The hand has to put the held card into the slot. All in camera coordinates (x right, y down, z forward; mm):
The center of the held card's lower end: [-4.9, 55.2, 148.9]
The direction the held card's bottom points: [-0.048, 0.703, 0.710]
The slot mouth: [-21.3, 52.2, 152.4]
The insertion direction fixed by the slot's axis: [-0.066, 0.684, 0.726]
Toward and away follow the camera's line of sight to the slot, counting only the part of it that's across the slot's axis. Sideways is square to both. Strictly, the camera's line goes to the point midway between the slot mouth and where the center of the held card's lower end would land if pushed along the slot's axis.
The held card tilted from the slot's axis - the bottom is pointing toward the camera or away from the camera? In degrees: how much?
1° toward
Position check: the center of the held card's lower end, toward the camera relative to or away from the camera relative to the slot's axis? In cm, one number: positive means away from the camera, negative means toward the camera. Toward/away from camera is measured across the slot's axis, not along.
-0.54
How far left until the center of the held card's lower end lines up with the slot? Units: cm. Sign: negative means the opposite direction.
1.60
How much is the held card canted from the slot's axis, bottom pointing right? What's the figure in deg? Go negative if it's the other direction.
1
